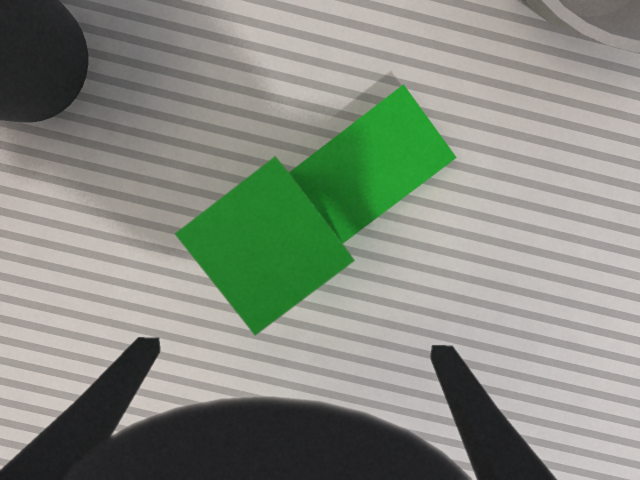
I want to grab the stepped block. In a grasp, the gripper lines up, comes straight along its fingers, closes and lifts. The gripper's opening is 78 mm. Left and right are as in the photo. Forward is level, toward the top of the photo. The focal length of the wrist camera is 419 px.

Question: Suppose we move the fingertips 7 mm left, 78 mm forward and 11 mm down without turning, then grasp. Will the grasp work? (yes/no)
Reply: no

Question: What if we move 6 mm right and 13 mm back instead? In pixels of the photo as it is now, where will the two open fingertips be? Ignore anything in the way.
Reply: (183, 388) and (451, 395)

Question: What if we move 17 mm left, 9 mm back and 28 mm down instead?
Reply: (141, 342) and (361, 348)
